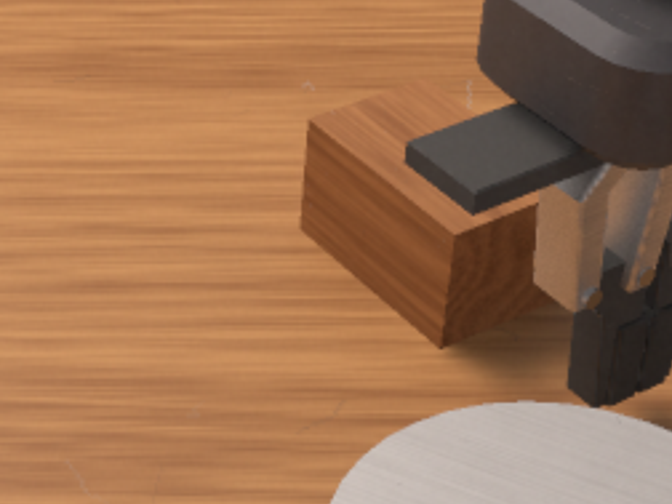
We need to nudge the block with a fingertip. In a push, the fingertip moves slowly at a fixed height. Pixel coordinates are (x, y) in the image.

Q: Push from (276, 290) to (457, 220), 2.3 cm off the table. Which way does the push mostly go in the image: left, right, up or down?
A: right

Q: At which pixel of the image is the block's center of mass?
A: (432, 208)

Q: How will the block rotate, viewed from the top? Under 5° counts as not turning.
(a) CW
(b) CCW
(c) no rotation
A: b
